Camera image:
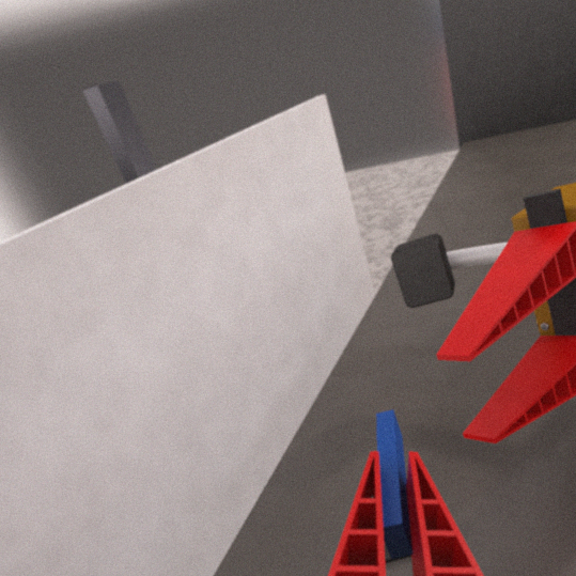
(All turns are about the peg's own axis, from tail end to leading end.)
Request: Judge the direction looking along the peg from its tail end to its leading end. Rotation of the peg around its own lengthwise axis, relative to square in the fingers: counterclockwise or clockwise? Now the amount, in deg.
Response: Counterclockwise, 18 deg
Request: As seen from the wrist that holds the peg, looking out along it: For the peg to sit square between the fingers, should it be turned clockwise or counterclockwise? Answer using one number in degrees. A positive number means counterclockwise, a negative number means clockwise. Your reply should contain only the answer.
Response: -18
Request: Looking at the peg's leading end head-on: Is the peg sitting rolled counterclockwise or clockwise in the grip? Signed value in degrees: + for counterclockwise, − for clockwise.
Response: -18
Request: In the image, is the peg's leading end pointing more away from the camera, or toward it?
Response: Away
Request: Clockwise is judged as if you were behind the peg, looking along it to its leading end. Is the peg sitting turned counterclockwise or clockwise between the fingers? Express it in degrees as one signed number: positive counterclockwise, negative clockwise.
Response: 18
